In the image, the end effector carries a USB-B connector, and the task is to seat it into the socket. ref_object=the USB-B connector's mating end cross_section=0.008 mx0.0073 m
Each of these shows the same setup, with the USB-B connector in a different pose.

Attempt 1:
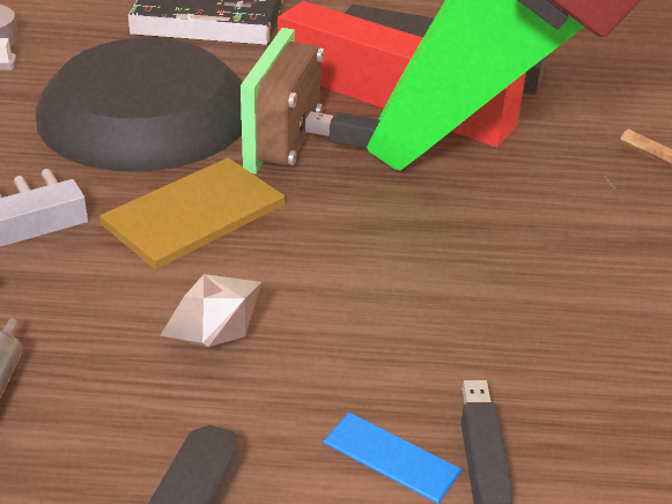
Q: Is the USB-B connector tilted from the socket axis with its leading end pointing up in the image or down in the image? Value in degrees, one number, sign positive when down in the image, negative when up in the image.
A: 0
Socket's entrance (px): [302, 123]
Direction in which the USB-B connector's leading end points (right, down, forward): [-0.96, -0.20, 0.19]

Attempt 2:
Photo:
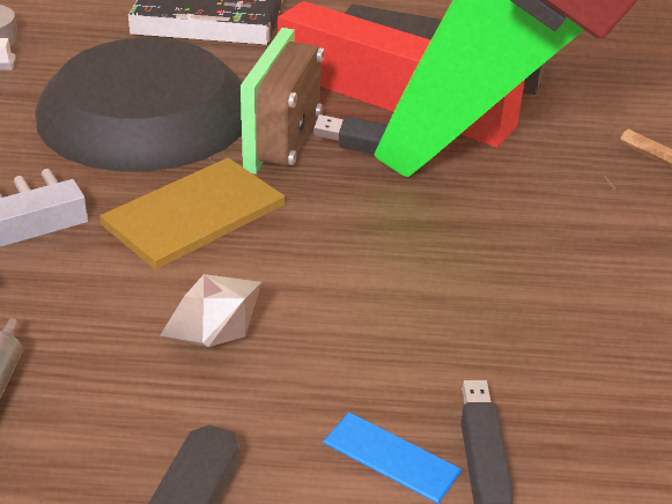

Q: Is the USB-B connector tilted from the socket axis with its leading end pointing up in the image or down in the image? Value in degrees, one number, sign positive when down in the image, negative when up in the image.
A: -2
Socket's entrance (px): [302, 123]
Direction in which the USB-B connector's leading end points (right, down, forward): [-0.97, -0.22, 0.14]

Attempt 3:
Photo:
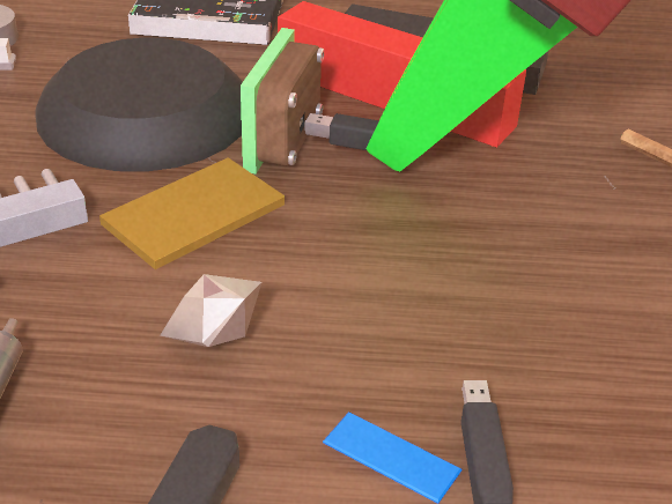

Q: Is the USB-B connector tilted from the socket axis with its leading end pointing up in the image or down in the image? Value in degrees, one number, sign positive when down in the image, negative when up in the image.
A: 0
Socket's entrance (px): [302, 123]
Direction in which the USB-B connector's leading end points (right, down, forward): [-0.97, -0.19, 0.18]

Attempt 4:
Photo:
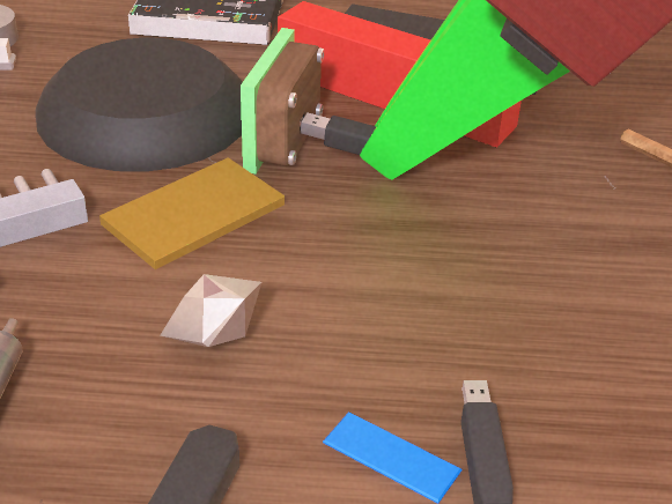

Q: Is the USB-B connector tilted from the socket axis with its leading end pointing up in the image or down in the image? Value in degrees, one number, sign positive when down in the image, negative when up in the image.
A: -5
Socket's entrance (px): [302, 123]
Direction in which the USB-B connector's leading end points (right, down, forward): [-0.95, -0.27, 0.16]

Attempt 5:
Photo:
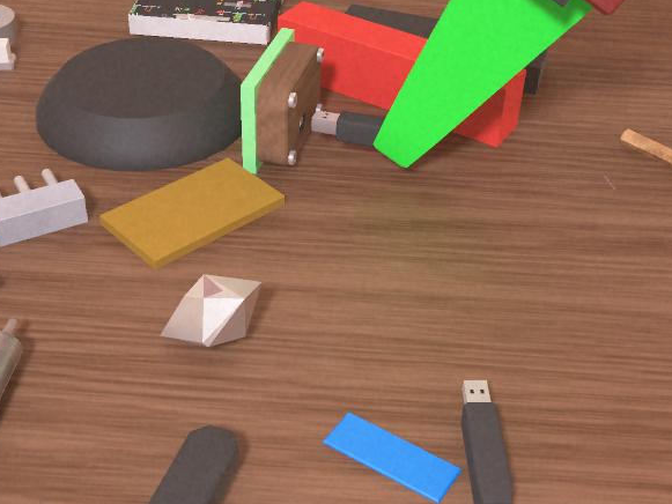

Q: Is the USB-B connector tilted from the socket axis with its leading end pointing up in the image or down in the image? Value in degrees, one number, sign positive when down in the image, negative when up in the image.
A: 0
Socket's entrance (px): [302, 123]
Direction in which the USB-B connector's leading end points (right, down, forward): [-0.97, -0.19, 0.18]

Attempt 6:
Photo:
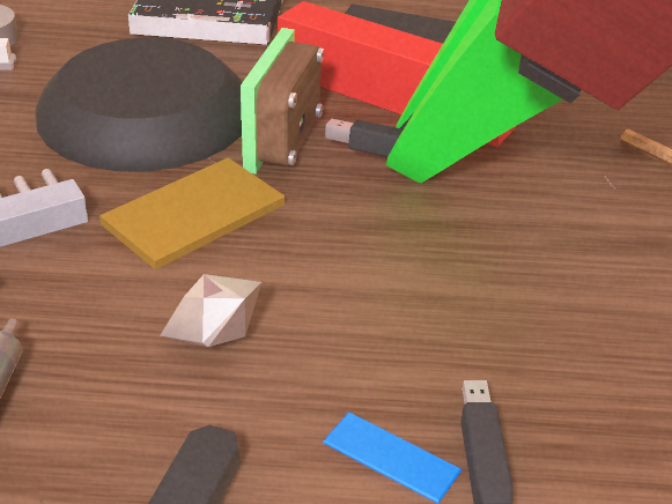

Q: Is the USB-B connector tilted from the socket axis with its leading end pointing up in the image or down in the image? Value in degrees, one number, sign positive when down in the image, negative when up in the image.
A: -2
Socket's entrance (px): [302, 123]
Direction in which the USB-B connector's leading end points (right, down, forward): [-0.95, -0.23, 0.22]

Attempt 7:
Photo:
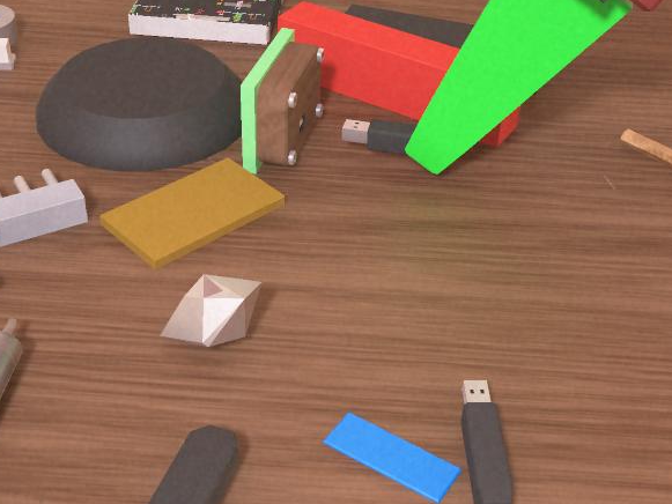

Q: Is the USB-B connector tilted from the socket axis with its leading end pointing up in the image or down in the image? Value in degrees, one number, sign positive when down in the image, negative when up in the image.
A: 2
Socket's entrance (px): [302, 123]
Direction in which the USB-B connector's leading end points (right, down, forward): [-0.98, -0.16, 0.16]

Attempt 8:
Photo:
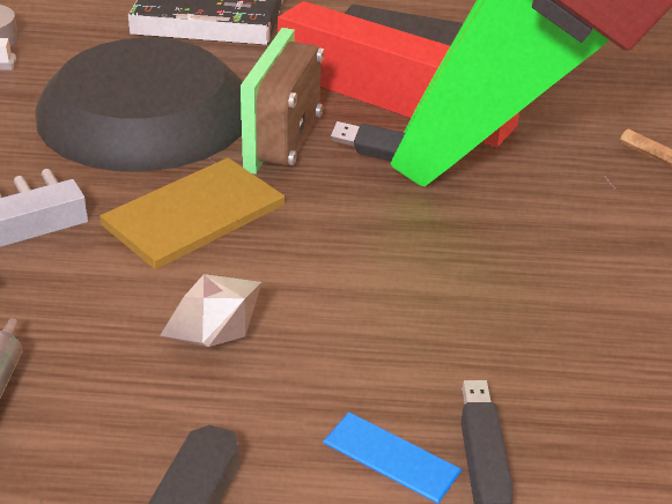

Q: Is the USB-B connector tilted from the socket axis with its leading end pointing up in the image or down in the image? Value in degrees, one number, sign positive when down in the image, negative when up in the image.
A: -3
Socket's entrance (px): [302, 123]
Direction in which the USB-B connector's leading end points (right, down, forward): [-0.92, -0.25, 0.29]
